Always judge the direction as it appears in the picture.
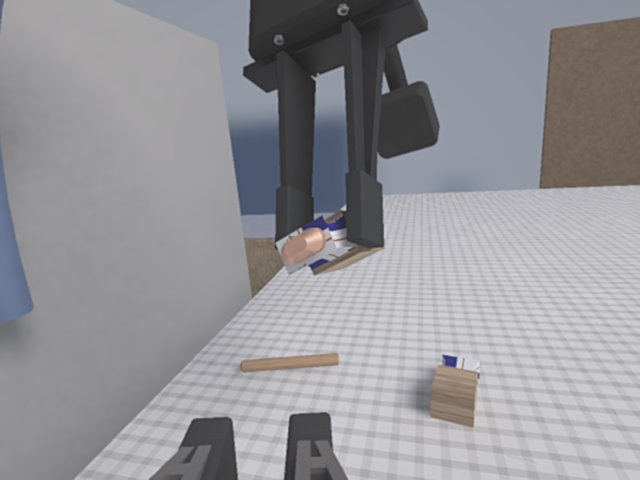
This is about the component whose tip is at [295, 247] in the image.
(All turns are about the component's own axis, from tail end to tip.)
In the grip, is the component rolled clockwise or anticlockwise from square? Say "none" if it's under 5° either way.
Anticlockwise
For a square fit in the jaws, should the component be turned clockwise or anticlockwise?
Clockwise
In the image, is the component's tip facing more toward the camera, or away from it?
Toward
